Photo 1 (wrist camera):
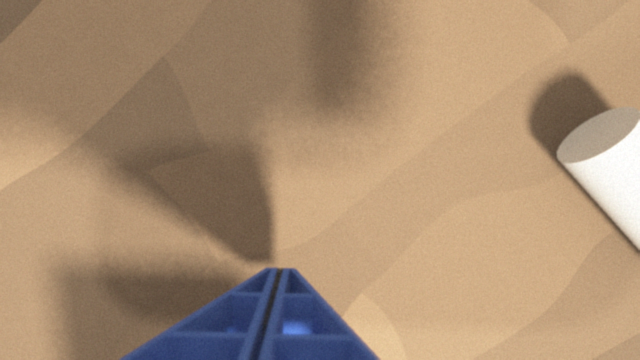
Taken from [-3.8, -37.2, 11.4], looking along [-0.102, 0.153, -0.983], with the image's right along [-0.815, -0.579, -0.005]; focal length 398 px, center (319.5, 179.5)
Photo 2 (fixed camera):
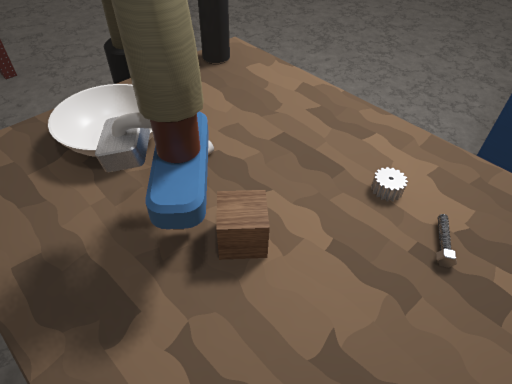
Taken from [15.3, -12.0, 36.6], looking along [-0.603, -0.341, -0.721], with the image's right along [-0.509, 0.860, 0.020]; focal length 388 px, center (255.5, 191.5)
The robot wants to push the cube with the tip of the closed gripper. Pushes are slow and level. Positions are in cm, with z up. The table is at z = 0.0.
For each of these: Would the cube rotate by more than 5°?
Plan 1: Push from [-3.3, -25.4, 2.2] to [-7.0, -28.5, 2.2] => Yes
